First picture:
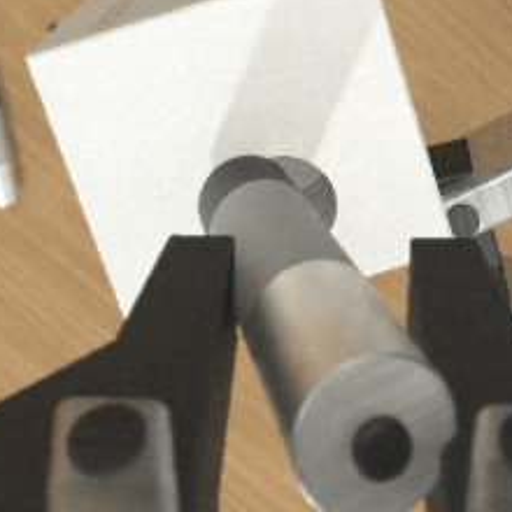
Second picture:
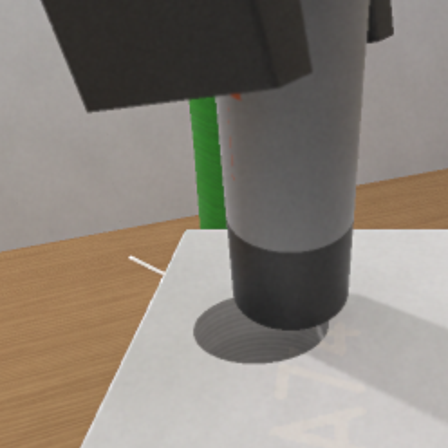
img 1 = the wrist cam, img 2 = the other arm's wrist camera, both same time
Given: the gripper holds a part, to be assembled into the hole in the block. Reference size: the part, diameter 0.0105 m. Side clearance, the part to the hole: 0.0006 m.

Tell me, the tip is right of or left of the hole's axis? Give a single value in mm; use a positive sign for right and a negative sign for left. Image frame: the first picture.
-4.2
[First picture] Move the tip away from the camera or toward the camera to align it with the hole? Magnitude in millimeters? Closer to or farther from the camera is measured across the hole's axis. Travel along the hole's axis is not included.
1.0 mm away
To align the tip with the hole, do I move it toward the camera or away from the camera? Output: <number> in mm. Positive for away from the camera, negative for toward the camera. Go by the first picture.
1.0
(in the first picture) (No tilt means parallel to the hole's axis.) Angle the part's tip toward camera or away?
toward
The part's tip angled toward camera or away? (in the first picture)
away
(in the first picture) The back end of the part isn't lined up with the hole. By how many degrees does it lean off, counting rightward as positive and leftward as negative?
+12.8°
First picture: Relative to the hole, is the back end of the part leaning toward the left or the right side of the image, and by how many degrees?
Toward the right side, 12.8 degrees
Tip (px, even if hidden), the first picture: (245, 201)
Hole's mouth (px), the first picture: (284, 206)
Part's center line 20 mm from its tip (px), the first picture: (287, 277)
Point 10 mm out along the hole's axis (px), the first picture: (283, 252)
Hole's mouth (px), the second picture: (261, 325)
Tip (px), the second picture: (291, 291)
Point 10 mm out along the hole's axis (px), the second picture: (255, 219)
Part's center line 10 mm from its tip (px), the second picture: (290, 202)
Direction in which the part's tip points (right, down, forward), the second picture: [-0.04, 0.74, 0.67]
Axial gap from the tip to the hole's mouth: 1.4 mm
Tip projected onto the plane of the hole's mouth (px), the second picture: (291, 304)
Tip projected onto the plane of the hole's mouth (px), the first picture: (246, 196)
